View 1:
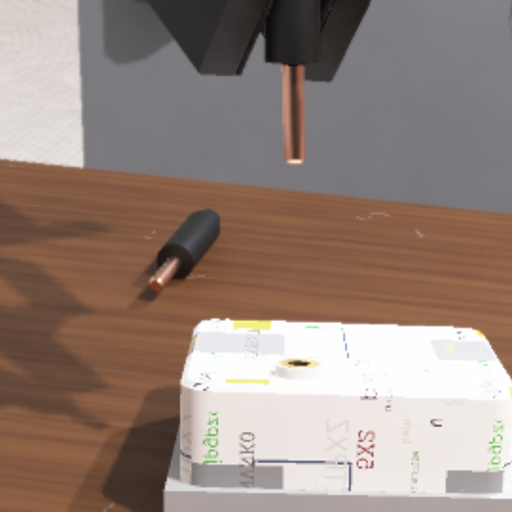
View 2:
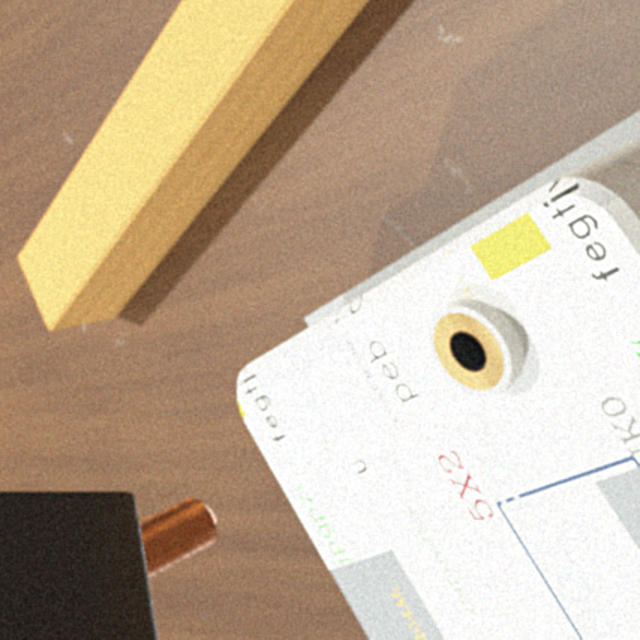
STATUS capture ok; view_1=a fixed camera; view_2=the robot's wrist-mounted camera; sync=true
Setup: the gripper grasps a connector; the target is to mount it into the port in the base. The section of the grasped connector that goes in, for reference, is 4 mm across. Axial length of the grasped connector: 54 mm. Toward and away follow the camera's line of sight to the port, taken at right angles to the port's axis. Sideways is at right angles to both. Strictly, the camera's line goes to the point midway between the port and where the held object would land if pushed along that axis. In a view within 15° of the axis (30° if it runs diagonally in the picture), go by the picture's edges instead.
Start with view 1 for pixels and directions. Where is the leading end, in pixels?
[294, 162]
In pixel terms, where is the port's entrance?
[299, 363]
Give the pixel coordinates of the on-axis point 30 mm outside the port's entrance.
[304, 206]
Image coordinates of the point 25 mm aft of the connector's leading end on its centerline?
[292, 21]
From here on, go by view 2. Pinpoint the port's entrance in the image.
[468, 351]
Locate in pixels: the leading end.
[204, 518]
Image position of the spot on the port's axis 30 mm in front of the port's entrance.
[254, 475]
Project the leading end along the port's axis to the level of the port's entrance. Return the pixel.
[487, 351]
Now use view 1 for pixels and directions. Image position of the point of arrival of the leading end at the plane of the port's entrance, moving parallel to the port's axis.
[288, 362]
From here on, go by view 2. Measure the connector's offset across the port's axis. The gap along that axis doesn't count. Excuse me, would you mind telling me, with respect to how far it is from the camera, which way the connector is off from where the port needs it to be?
Too near the camera
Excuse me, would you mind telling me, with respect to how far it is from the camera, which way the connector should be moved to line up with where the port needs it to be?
Farther from the camera
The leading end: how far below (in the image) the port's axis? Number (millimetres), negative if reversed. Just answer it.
0.9
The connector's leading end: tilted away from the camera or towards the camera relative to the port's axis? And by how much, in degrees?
away, 3 deg
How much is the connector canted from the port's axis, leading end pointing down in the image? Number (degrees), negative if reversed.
2
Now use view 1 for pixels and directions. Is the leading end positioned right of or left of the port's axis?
left
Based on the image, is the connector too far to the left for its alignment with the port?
Yes
